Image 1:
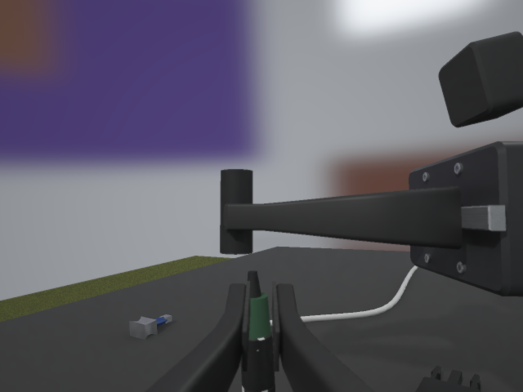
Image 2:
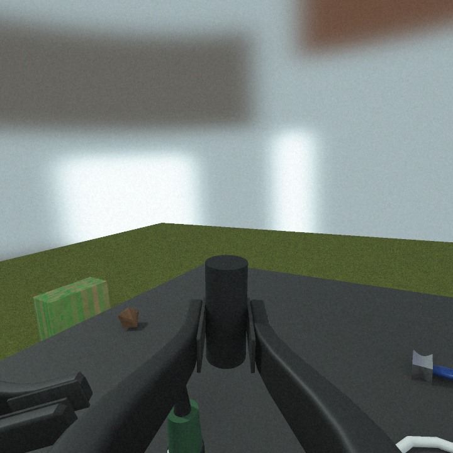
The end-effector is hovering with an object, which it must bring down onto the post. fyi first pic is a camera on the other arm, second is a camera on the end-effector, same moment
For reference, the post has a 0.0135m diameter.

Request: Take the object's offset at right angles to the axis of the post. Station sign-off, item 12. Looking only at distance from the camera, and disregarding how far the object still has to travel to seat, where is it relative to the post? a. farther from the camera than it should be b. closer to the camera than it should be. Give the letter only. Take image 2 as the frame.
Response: a
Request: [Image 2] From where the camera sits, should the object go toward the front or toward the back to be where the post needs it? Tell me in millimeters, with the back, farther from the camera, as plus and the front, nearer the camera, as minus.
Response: -6.4 mm
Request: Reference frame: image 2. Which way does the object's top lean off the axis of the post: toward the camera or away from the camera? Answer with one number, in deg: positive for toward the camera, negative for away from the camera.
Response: +3.4
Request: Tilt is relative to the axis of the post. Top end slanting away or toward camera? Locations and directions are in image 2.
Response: toward
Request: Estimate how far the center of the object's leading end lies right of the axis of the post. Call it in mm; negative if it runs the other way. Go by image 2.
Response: +18.4
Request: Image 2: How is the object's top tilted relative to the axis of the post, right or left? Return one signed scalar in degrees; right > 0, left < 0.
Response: +2.8
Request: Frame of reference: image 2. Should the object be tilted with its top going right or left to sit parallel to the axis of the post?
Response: left
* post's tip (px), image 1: (252, 271)
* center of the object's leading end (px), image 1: (236, 252)
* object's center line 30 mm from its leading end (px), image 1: (236, 191)
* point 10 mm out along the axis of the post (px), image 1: (251, 248)
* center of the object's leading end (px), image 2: (225, 355)
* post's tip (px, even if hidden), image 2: (180, 385)
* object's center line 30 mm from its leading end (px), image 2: (226, 286)
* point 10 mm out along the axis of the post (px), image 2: (178, 361)
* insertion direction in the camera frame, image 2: [0.05, 0.98, 0.18]
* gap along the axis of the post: 5.8 mm
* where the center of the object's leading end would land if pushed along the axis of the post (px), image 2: (226, 368)
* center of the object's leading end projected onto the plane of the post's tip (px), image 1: (236, 264)
